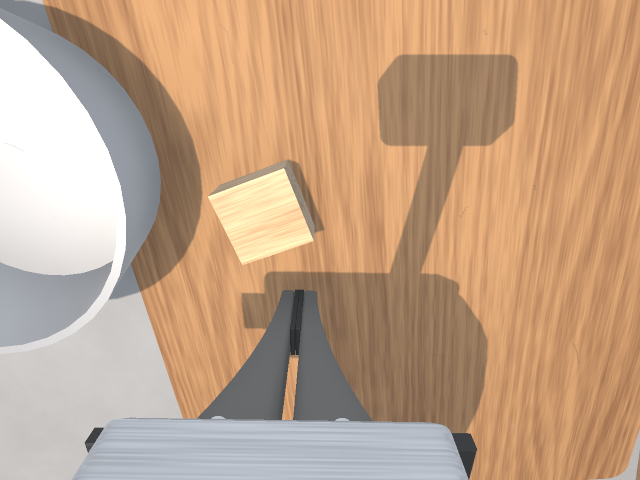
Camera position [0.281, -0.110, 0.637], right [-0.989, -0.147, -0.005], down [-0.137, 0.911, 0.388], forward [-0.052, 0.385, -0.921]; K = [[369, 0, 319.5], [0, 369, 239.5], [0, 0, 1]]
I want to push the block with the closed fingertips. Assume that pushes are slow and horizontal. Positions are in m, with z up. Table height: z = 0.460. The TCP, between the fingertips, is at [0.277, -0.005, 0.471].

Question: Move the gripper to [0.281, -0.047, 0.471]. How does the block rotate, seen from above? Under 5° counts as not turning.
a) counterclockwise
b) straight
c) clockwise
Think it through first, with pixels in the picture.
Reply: The push goes from [299, 301] to [301, 224].
In the picture, it goes mostly up.
The center of mass is at [265, 212].
The push's line passes right of the center of mass.
Pushing up, right of the center of mass, turns it counterclockwise.
Answer: a

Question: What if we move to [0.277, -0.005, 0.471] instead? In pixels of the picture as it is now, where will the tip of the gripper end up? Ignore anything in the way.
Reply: [299, 301]

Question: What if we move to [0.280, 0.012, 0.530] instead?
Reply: [277, 416]

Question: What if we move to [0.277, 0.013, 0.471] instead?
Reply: [295, 328]

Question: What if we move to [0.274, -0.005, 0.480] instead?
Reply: [304, 310]

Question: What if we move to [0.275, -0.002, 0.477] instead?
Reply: [301, 312]
